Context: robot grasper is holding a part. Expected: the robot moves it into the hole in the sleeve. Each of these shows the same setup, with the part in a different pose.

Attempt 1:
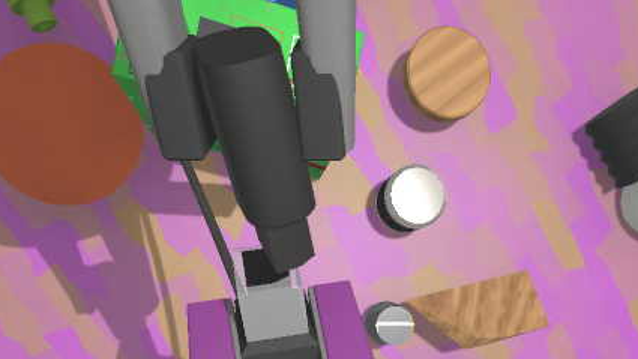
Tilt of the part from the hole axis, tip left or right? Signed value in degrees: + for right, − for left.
5

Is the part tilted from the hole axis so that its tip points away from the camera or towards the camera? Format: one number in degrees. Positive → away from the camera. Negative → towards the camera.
3

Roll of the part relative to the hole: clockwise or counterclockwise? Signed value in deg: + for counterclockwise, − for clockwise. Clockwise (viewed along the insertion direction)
9

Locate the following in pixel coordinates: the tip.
(287, 250)

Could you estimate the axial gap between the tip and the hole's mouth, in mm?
2.7 mm

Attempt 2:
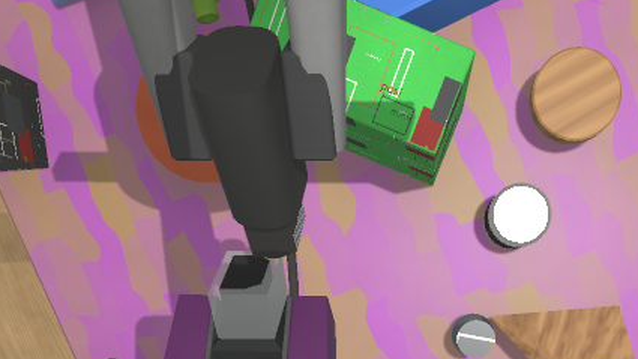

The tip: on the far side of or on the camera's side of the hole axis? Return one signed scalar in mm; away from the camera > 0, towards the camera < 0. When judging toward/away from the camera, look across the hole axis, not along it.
-5.0

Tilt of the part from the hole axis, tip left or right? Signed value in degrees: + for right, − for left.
6

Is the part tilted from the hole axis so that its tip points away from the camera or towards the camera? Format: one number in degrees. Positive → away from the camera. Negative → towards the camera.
18

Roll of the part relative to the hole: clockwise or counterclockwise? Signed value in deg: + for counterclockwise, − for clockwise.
-5

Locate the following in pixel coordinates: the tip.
(281, 233)

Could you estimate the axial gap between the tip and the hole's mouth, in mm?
9.8 mm

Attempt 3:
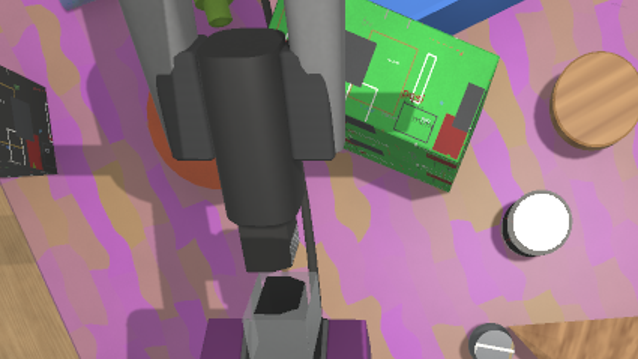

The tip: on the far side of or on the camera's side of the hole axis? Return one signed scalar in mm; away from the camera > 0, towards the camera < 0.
0.0

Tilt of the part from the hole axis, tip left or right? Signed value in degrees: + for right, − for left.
0

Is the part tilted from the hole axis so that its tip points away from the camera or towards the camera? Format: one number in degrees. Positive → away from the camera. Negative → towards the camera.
0

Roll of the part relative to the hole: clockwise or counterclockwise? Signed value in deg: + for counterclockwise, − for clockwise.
0

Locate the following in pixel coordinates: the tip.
(274, 254)

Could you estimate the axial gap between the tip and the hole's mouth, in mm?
8.4 mm

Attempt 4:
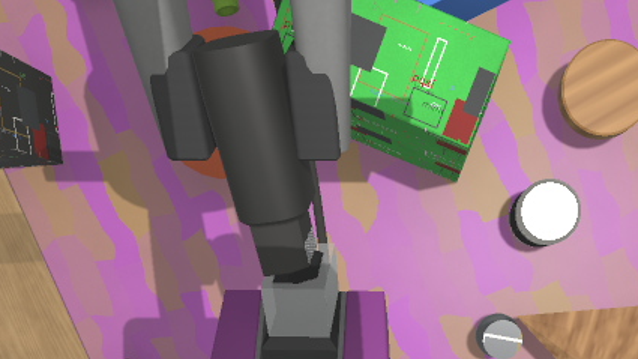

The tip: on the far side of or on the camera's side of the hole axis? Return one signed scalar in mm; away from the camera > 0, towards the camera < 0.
-4.2

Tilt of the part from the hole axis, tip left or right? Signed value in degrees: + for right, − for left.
6

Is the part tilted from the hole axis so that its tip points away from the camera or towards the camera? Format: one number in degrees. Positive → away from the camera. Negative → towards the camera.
-8

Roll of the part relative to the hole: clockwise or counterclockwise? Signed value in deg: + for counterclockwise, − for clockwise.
0

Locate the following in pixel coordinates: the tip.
(292, 259)

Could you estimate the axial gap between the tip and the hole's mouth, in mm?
3.7 mm

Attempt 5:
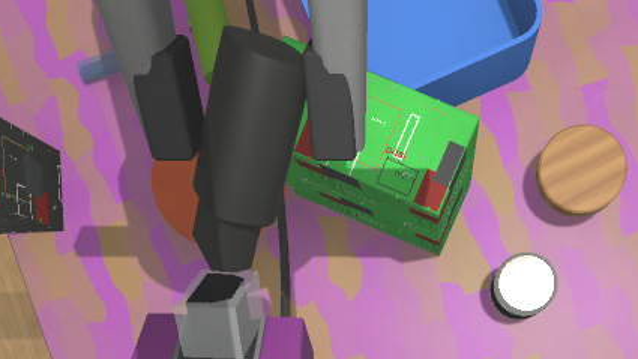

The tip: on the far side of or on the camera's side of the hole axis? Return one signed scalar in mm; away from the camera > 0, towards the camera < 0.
-5.0

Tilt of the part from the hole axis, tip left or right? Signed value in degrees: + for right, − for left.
-19

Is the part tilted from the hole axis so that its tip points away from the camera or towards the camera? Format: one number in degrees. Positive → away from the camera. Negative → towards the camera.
6

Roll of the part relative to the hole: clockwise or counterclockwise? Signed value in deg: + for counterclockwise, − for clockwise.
32

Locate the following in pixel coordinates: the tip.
(222, 254)

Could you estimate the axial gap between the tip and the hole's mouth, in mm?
8.2 mm

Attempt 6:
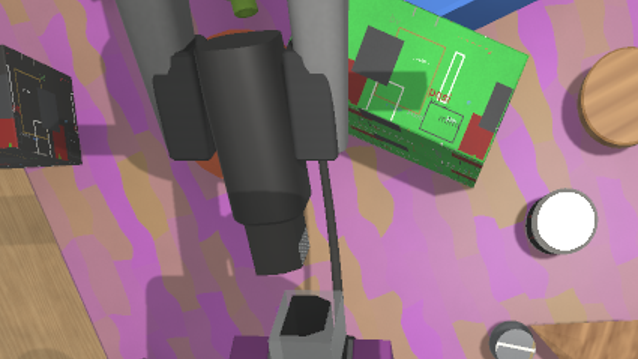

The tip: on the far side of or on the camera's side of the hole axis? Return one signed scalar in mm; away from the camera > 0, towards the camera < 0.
1.3

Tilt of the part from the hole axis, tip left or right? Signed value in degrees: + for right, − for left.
3

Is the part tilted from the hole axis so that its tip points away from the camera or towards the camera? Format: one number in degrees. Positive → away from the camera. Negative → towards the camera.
-8

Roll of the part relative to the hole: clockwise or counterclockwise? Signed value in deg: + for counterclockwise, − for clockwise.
2

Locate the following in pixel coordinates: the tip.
(285, 259)

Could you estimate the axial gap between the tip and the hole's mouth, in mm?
11.4 mm
